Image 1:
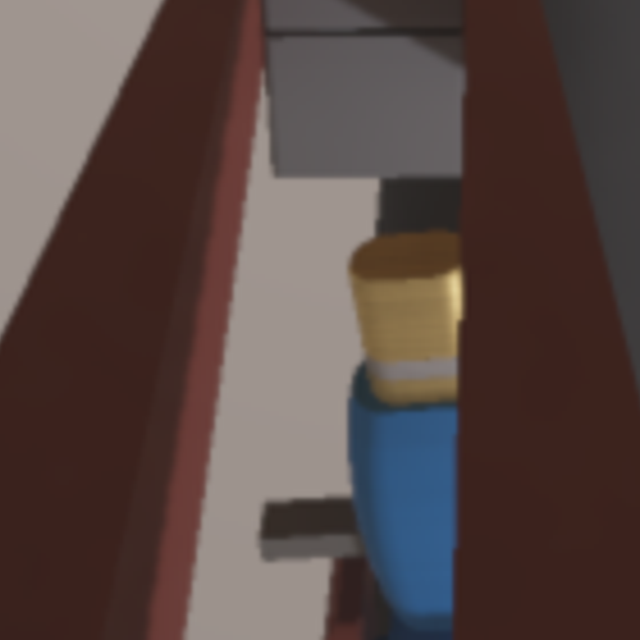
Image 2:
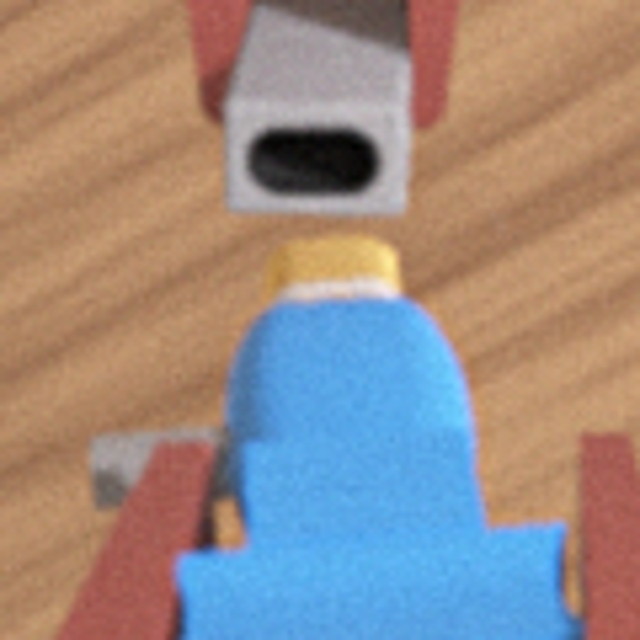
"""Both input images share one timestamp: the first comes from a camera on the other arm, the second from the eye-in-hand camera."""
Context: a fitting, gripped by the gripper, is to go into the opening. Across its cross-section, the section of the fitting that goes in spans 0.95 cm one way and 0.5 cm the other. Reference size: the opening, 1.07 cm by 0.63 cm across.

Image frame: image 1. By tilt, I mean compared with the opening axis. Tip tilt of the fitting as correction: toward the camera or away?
As correction, the tip should be tilted 4° toward the camera.
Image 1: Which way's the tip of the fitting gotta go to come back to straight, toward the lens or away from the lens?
Toward
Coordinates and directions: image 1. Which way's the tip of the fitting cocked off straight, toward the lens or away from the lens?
Away
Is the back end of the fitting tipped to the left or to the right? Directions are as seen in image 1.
right
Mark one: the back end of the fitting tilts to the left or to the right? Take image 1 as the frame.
right
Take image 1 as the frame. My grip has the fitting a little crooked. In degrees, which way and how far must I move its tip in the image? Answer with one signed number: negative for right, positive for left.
-7°
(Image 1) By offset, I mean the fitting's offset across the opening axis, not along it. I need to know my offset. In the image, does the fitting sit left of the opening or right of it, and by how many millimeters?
Right of it, 2.3 mm
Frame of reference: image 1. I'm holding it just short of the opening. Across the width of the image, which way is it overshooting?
To the right.
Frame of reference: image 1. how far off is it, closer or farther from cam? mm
farther, 1.6 mm
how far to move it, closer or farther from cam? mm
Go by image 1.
closer, 1.6 mm
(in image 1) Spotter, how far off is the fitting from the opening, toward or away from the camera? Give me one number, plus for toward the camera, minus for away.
-1.6 mm
